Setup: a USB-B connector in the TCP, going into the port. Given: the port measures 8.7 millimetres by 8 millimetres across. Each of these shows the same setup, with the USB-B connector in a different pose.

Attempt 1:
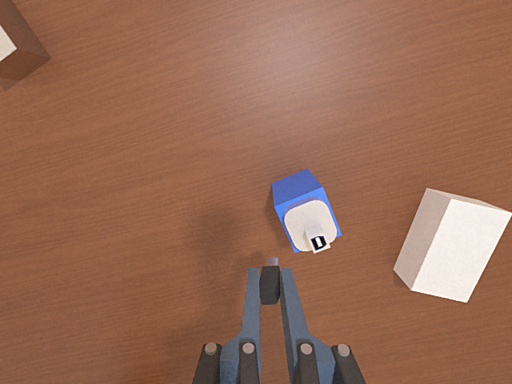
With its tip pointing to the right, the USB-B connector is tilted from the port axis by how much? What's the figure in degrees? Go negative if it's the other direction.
8

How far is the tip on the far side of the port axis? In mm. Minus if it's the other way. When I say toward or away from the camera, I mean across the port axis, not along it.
6.1

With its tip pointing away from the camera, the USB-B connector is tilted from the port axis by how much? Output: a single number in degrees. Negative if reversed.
-4

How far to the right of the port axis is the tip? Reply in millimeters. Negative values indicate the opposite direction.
-33.4

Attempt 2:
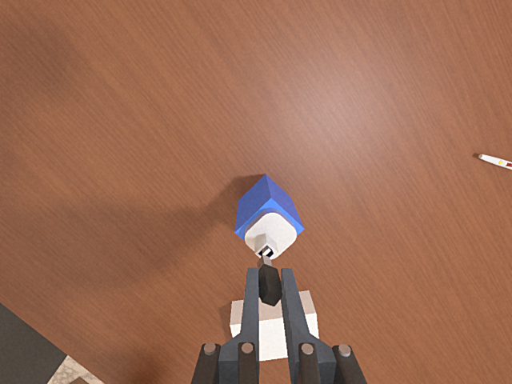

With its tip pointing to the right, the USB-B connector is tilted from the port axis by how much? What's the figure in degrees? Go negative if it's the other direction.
-4

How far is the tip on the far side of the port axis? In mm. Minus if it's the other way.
-1.9

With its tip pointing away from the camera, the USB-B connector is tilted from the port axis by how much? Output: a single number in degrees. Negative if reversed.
-7

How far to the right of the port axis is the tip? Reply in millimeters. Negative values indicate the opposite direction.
-2.3

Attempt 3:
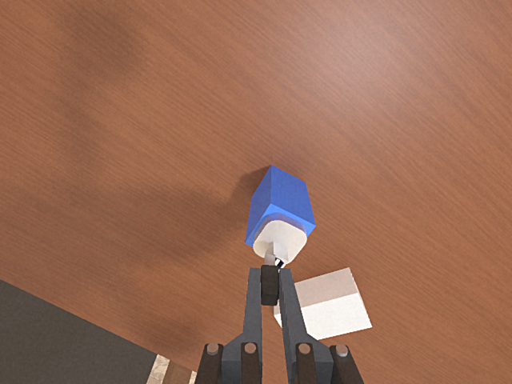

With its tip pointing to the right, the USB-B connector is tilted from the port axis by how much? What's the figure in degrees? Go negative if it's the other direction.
0

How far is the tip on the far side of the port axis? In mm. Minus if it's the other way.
-5.2

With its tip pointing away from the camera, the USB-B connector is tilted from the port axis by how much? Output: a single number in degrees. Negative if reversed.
0

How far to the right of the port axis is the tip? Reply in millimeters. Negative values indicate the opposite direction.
-4.6

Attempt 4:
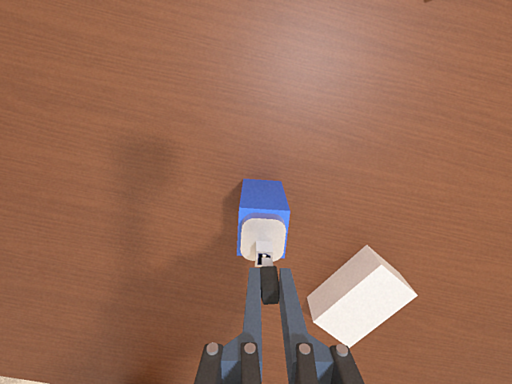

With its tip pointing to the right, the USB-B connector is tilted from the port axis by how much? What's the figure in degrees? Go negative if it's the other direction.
-1

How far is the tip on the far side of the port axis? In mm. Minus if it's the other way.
-0.2

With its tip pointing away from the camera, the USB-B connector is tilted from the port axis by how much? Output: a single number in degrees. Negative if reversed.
0

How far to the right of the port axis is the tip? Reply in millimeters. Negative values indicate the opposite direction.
2.2

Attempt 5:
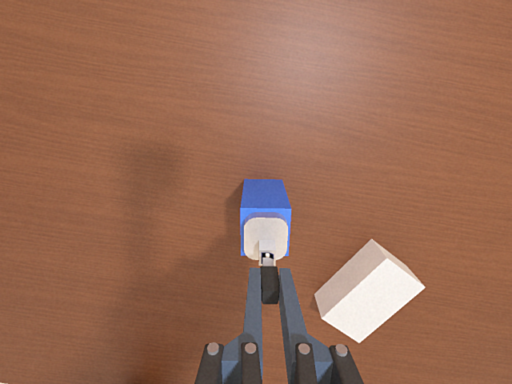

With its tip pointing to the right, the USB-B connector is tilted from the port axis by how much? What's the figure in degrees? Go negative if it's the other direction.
0

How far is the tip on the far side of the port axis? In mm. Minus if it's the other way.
0.0

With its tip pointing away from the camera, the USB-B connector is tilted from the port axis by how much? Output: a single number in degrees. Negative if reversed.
0

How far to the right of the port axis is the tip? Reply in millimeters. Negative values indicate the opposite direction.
0.0

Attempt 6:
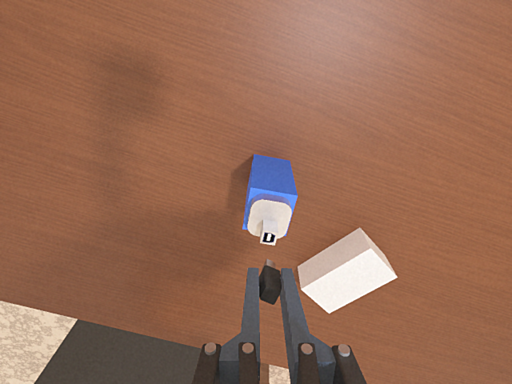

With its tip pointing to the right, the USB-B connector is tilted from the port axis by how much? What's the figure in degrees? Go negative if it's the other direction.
0

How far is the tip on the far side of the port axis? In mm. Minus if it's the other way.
2.5

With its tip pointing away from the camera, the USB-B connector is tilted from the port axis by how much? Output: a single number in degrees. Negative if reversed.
14

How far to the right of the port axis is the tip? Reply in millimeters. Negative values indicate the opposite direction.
-0.4

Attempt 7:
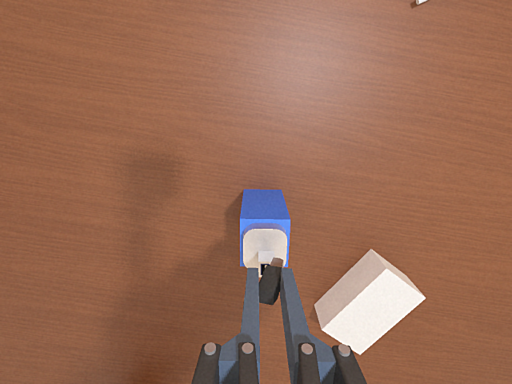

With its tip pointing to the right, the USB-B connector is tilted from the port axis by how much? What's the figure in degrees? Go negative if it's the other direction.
17

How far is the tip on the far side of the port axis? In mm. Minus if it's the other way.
-7.1

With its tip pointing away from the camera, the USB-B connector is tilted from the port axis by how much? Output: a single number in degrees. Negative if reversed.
-1

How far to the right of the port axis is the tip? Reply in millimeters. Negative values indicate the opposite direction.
8.8

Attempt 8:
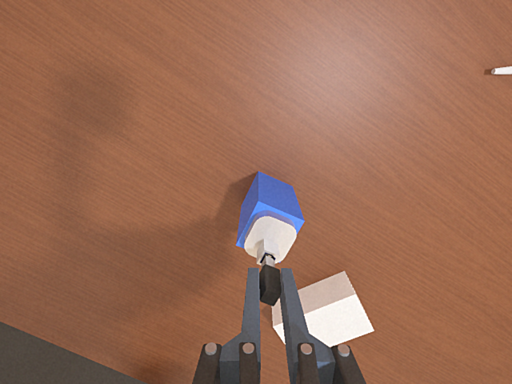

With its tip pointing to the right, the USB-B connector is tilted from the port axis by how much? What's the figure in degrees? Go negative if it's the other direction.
0

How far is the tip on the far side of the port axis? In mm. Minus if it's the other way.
0.1

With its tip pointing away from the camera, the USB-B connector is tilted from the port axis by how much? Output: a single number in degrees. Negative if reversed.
0

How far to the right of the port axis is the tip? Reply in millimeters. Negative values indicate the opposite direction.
0.0
